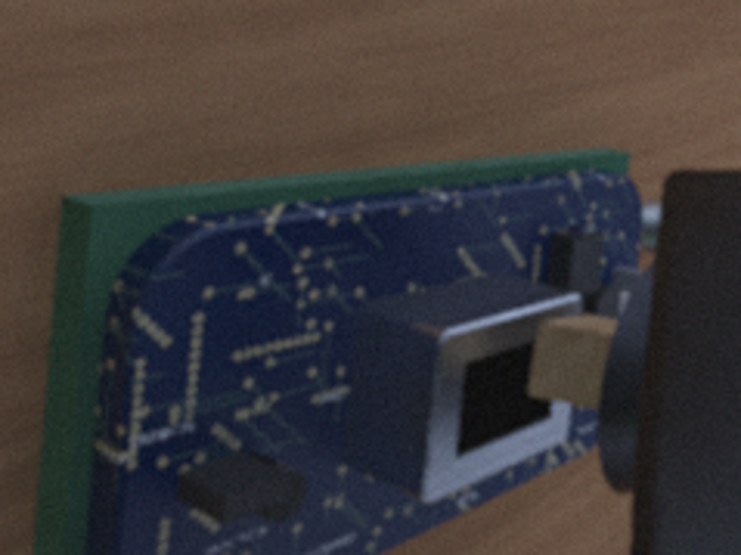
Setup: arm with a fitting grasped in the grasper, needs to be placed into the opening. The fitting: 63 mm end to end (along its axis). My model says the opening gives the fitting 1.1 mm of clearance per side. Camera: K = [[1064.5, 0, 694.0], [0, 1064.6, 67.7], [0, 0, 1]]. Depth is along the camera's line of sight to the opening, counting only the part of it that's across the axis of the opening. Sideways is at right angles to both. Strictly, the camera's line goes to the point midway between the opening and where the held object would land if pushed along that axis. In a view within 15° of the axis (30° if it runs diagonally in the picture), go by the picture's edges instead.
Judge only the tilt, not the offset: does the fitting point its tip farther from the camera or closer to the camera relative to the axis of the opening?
Closer
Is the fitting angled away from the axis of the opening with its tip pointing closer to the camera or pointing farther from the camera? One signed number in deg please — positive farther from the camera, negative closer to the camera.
-13
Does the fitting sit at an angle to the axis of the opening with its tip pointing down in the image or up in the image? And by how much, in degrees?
Down, 8°
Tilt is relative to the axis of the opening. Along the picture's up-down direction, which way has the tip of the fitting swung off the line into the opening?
Downward
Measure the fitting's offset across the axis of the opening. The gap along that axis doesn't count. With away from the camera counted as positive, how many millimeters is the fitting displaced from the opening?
3.1 mm
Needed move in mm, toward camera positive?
3.1 mm
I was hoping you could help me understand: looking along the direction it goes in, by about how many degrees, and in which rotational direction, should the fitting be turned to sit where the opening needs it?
11° counterclockwise
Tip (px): (556, 352)
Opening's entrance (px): (510, 392)
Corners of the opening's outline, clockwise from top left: (466, 365), (558, 335), (549, 416), (457, 455)
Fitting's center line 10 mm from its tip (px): (628, 365)
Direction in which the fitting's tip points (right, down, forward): [-0.96, -0.10, 0.28]
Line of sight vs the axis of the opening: 54°
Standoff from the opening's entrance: 2.3 mm
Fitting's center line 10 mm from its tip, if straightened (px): (618, 373)
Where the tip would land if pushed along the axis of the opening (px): (542, 347)
